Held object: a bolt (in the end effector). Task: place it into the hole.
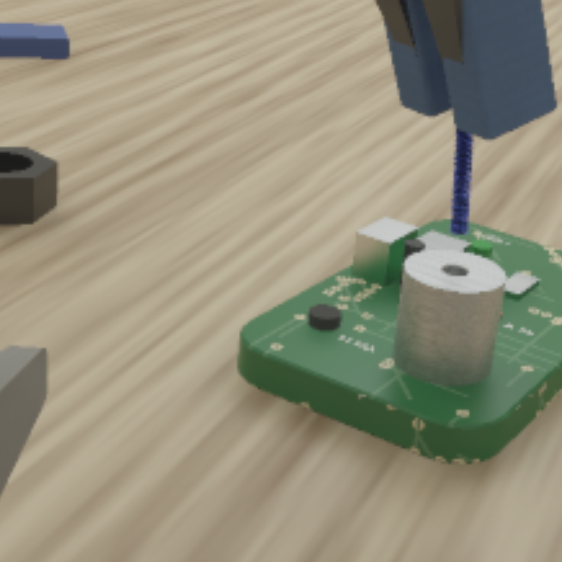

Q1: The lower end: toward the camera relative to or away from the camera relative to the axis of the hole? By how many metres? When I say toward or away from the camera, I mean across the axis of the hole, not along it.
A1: Away, 0.0002 m
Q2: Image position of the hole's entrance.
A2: [455, 270]
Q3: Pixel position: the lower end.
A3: [459, 232]
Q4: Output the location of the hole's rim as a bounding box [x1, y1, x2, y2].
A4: [442, 264, 468, 275]
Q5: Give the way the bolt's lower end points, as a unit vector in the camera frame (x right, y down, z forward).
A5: [-0.04, 0.95, 0.31]
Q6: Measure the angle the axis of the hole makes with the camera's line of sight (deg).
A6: 67 deg
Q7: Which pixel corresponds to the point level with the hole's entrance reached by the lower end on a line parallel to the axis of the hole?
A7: [453, 269]
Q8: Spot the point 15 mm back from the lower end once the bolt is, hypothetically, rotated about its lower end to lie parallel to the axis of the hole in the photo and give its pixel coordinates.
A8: [472, 142]
